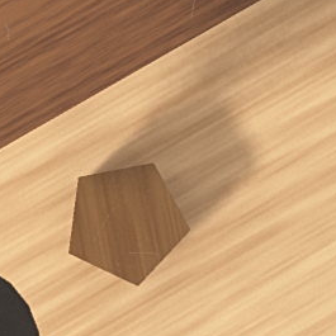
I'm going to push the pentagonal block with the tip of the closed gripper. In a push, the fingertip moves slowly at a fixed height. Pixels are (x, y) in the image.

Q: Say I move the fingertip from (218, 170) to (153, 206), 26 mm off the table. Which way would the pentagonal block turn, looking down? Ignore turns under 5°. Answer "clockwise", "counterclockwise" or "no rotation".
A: no rotation
